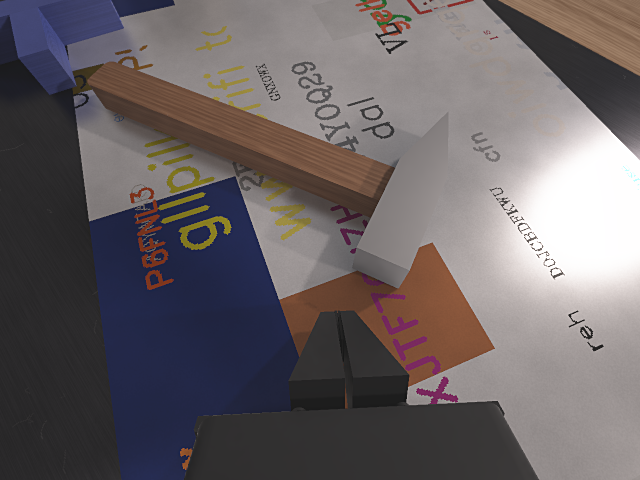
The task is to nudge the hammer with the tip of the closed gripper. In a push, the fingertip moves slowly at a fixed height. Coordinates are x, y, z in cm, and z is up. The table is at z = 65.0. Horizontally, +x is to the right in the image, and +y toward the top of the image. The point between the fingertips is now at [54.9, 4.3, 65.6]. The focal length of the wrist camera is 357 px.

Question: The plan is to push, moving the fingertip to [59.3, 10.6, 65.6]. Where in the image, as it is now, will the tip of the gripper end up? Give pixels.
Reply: [413, 208]

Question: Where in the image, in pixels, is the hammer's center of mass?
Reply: [384, 196]

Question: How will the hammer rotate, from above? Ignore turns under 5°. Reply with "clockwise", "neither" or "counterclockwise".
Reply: counterclockwise
